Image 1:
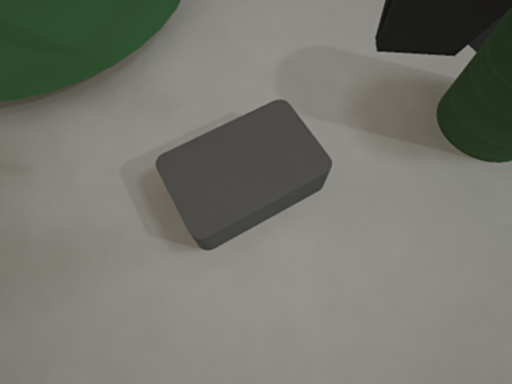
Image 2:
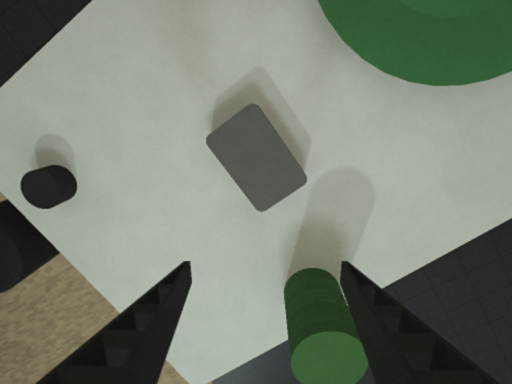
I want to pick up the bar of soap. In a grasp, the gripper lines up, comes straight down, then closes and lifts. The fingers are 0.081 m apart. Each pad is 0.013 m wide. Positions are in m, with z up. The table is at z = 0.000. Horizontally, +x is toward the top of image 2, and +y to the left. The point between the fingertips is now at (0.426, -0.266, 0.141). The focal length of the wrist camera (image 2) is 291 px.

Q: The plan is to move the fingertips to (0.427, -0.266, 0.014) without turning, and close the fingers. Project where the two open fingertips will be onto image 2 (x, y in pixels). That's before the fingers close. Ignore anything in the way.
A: (222, 199) and (307, 198)

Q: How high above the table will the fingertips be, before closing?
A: 0.014 m

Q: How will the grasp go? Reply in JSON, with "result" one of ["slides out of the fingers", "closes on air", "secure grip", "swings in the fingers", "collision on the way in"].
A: {"result": "slides out of the fingers"}

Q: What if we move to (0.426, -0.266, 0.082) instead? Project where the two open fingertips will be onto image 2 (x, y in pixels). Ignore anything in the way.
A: (210, 228) and (320, 227)

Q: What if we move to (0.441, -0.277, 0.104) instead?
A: (219, 220) and (345, 220)
